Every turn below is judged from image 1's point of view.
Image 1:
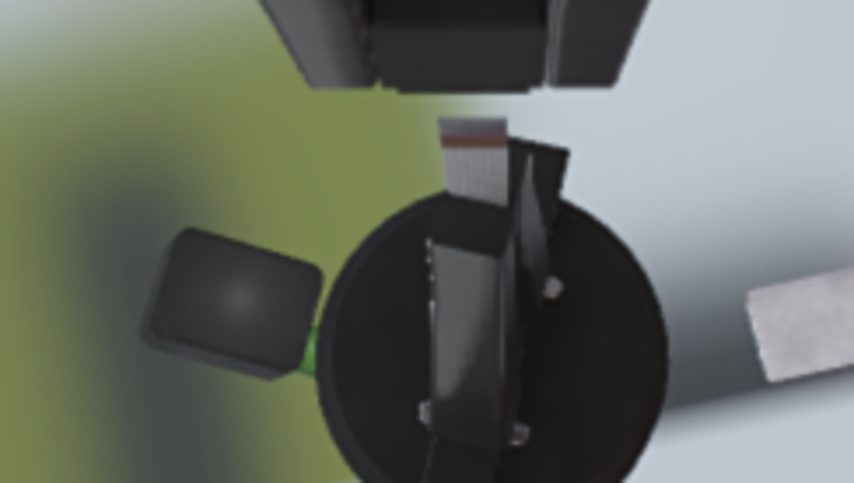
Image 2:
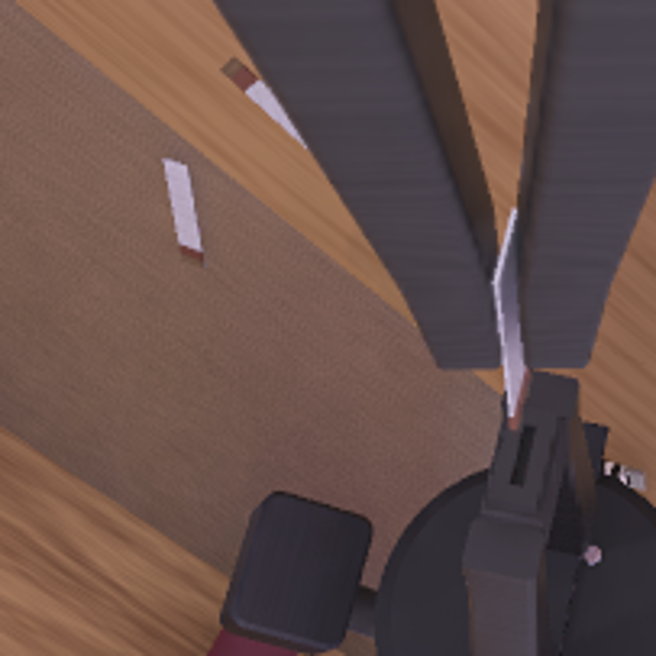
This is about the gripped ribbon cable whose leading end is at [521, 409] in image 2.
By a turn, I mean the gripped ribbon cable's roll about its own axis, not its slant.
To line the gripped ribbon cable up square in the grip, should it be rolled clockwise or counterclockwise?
clockwise
